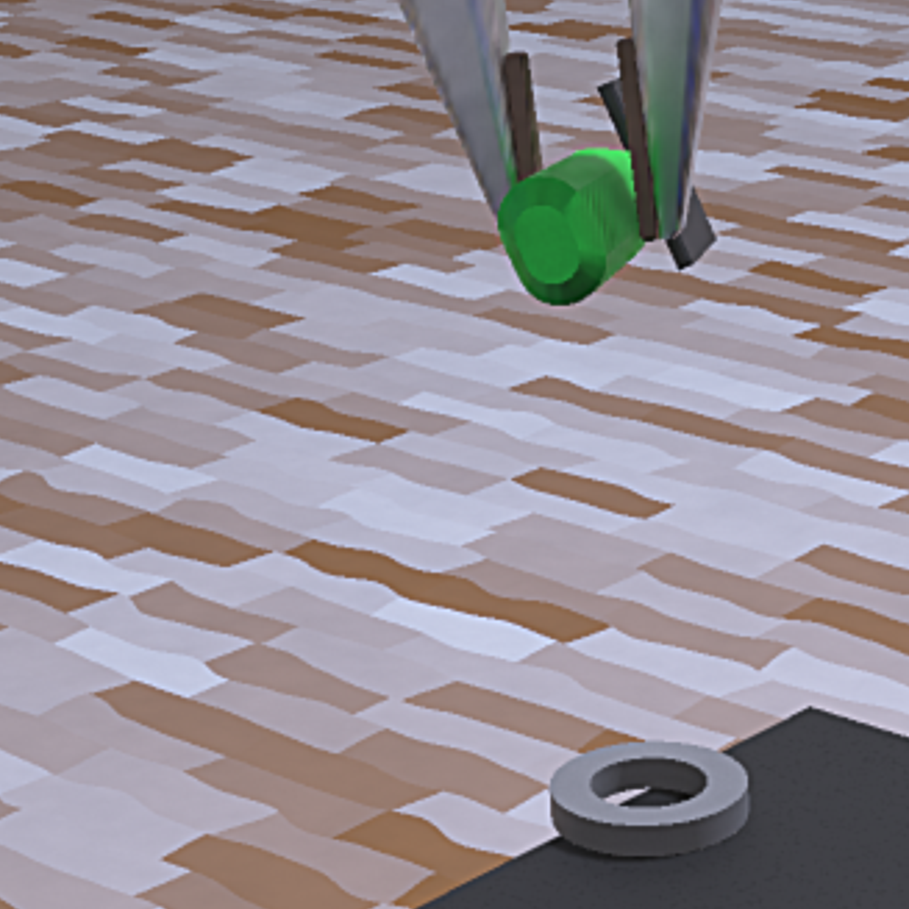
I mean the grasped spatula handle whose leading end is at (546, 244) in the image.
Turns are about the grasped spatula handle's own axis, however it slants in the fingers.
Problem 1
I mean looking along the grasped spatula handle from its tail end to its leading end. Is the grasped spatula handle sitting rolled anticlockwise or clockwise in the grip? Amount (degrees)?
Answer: 17° clockwise
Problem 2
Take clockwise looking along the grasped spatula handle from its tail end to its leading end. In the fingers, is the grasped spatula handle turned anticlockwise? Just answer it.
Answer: No
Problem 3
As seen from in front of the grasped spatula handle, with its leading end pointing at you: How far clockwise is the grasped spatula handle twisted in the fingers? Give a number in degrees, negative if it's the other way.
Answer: -17
